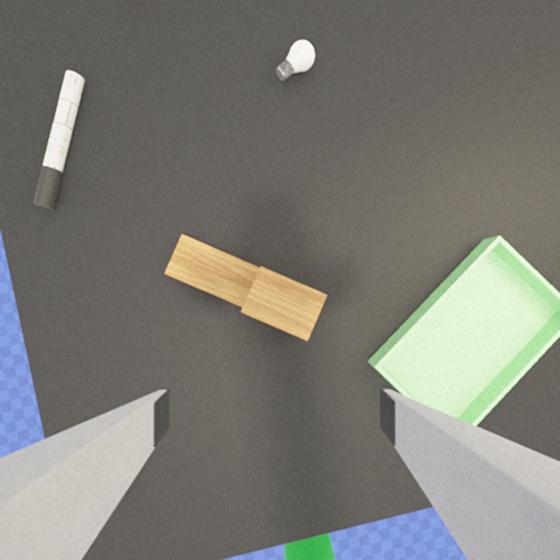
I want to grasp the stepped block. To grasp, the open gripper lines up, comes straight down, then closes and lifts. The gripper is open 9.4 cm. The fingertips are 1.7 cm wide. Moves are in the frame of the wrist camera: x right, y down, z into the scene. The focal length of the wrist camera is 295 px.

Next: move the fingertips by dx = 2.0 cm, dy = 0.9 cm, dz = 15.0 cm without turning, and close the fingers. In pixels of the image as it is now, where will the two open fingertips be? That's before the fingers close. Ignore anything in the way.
(249, 349) and (347, 349)

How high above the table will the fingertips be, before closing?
3.1 cm

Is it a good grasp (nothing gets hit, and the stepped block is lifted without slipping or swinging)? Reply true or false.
false

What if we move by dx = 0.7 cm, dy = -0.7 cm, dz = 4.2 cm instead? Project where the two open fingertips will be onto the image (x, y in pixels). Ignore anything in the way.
(208, 366) and (367, 365)

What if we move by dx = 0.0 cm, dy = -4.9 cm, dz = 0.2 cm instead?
(171, 297) and (378, 297)

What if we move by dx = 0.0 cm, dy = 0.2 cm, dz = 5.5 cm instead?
(201, 374) and (350, 374)

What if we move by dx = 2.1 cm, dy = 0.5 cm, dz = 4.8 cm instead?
(234, 382) and (388, 382)
